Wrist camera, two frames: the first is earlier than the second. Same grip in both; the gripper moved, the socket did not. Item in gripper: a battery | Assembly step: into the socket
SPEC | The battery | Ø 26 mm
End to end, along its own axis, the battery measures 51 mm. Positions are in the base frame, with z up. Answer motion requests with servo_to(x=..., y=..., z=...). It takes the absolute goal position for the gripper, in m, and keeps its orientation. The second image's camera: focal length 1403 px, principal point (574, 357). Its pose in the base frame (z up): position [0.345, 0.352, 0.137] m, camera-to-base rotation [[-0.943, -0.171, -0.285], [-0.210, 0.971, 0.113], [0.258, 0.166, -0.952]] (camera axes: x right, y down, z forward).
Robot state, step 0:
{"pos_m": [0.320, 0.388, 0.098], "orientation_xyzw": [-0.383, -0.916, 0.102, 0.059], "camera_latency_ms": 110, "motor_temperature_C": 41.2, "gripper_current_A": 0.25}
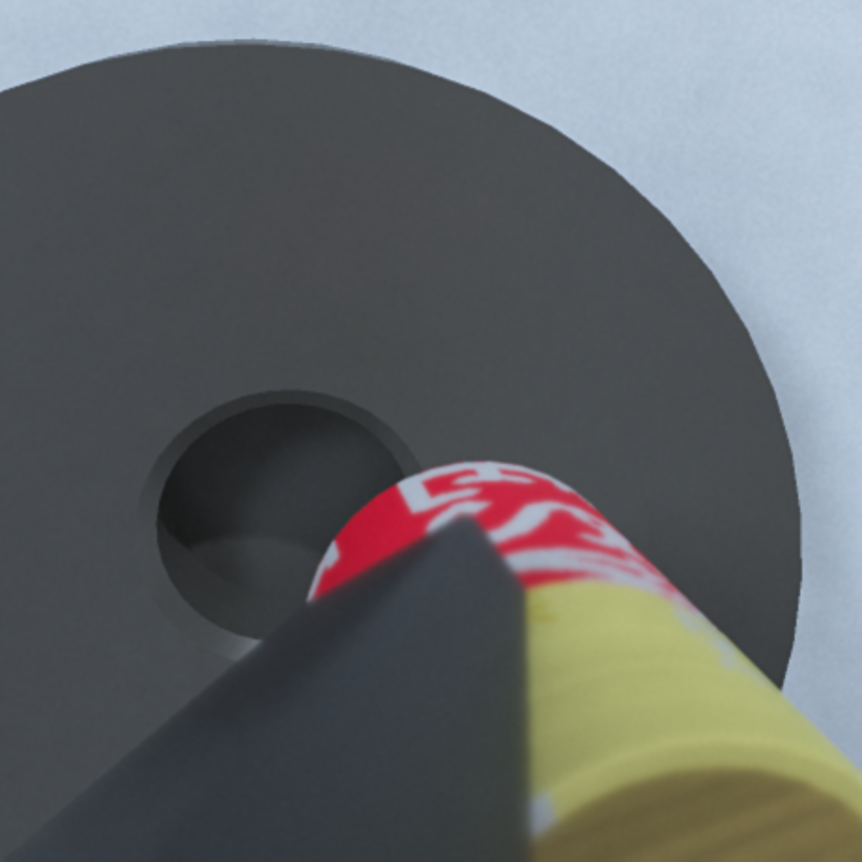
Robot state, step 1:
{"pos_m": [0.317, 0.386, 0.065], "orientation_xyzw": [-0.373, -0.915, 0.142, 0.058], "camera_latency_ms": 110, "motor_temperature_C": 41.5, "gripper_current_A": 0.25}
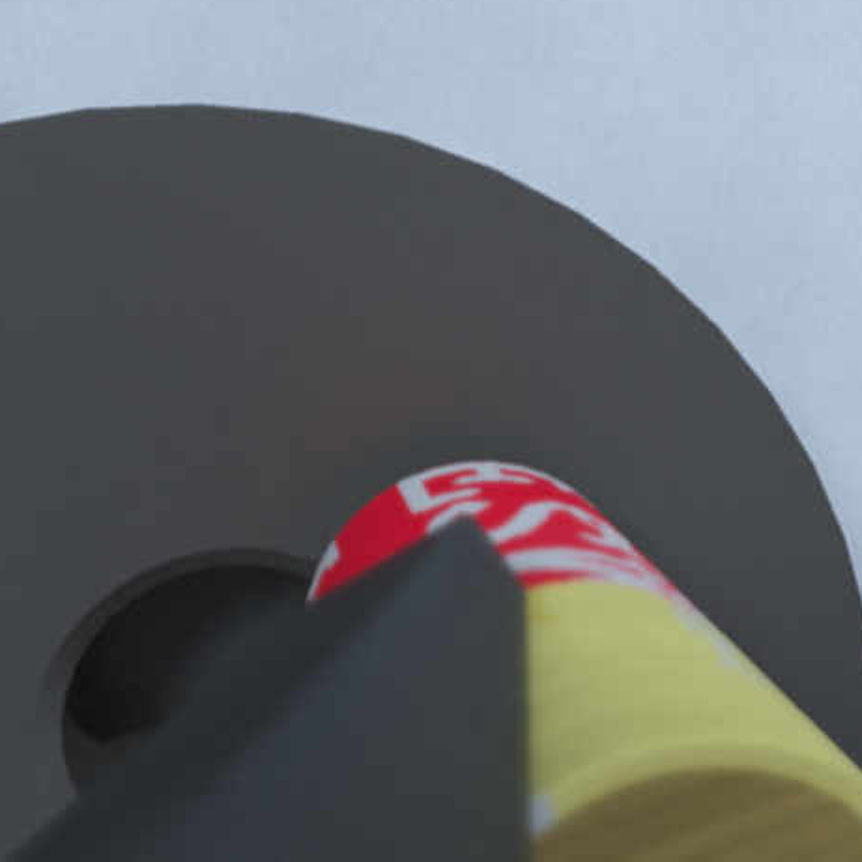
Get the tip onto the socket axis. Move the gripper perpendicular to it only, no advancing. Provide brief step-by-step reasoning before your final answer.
Now at [0.317, 0.386, 0.065]
Move by [0.016, 0.014, 0.000]
x: 0.317 + 0.016 = 0.333
y: 0.386 + 0.014 = 0.400
z: 0.065 + 0.000 = 0.065
Answer: servo_to(x=0.333, y=0.400, z=0.065)

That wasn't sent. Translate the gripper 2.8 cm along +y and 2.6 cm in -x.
servo_to(x=0.291, y=0.414, z=0.065)

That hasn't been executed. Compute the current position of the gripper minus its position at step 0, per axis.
[-0.003, -0.002, -0.033]
